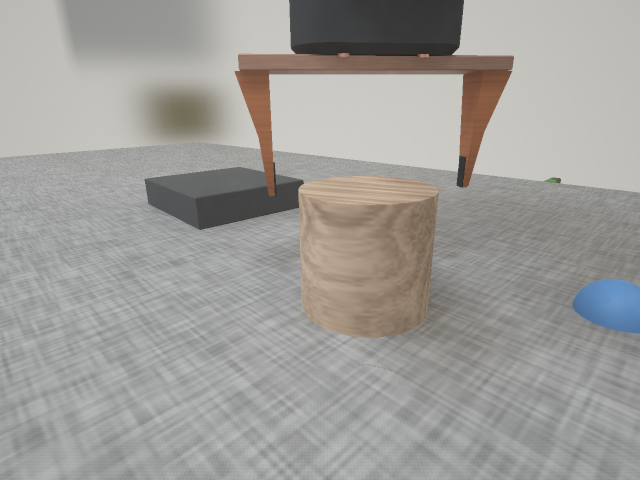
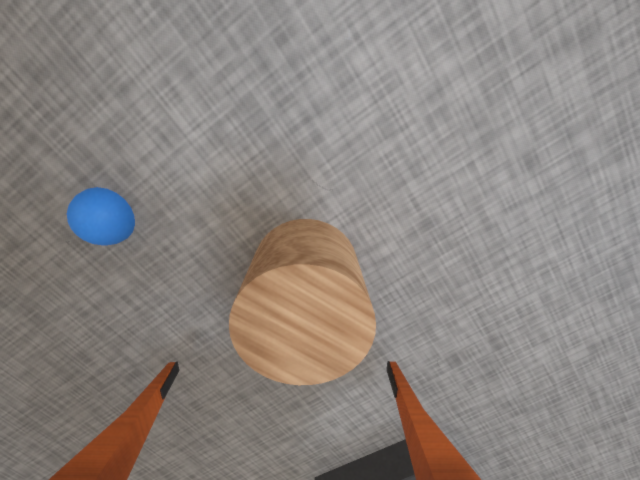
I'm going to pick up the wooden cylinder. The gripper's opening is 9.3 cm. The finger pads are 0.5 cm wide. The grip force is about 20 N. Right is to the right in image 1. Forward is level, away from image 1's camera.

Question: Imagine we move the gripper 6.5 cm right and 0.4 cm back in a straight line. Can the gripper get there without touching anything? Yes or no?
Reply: No
